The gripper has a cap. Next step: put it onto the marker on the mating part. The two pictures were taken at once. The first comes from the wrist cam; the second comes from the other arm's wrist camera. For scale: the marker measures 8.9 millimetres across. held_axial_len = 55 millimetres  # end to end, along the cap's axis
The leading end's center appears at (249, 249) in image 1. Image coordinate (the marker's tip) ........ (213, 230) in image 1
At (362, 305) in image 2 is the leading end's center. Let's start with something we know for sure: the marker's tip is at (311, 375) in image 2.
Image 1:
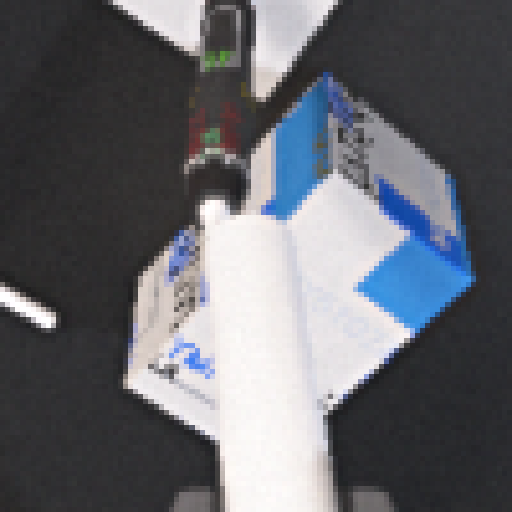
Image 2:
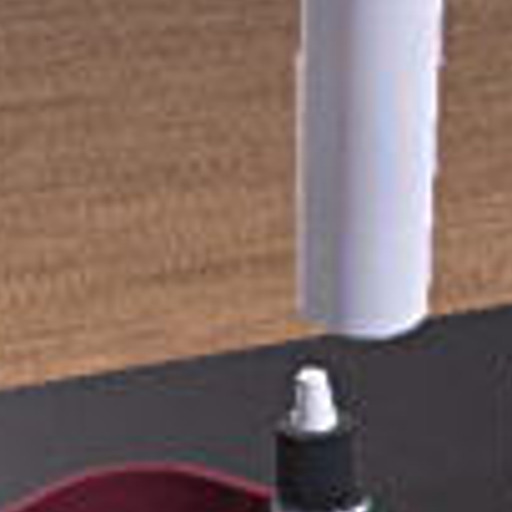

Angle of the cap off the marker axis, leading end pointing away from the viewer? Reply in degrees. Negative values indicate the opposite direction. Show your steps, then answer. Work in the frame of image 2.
If it were straight, the cap would be seen about 68° from end-on
It's seen about 59° from end-on
Its rear end leans 68 - 59 = 9° toward the viewer, so its leading end points away from the viewer
=> 9
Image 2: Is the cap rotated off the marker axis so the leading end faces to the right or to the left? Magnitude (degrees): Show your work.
Leading end at (362, 305)
30 mm back along its center line: (369, 27)
If it were straight, that would be at (347, 8)
The difference has a component of 20.5 px to the right
At about 10.44 px/mm, that's 20.5 / 10.44 = 2.0 mm
Its rear end leans asin(2.0 / 30) = 4° that way, so its leading end points to the left
=> left, 4°
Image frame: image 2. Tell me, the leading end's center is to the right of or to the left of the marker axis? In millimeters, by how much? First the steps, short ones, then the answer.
Leading end at (362, 305), marker at (311, 375)
Gap along the axis ≈ 7.3 mm
Pushed straight on, it lands at (365, 372)
Its miss has a component of 54.0 px to the right
Scale that way ≈ 9.6 px/mm
Offset = 54.0 / 9.6 = 5.6 mm
=> right, 5.6 mm
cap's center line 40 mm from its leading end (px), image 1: (275, 463)
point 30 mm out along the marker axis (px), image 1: (205, 352)
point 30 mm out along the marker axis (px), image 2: (294, 87)
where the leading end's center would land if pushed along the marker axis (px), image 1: (250, 222)
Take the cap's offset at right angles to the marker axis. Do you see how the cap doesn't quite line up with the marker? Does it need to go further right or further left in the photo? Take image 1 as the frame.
It needs to go further left.
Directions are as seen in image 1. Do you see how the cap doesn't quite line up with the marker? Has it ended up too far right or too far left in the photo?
It's ended up too far right.
